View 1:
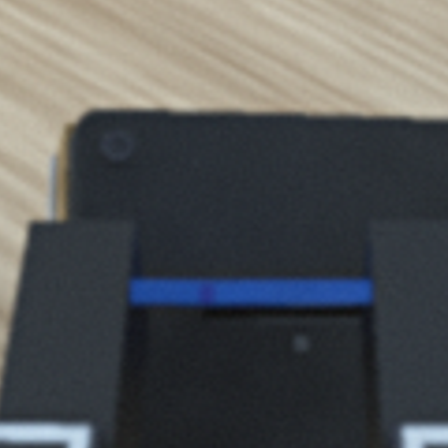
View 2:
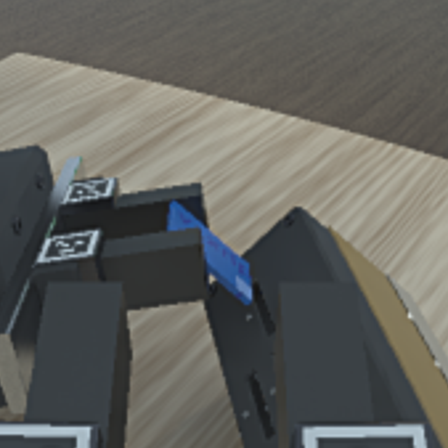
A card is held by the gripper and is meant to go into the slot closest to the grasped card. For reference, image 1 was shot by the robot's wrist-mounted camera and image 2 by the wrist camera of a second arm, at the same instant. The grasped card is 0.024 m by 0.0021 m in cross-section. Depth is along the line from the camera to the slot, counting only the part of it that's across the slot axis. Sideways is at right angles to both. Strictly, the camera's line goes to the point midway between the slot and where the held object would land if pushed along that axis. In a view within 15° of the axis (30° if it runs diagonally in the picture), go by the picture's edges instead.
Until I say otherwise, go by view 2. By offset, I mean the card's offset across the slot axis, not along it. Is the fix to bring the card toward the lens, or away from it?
Toward the lens, 6 mm.
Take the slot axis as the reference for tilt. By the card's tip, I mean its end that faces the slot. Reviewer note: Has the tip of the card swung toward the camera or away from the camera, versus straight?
The tip has swung 13° toward the camera.
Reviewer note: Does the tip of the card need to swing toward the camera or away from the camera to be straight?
The tip needs to swing 13° away from the camera.
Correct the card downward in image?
Yes
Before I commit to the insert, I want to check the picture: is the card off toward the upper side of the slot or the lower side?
It's off toward the upper side in the picture.
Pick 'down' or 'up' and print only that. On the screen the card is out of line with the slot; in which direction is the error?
up
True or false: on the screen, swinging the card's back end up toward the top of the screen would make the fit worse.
True
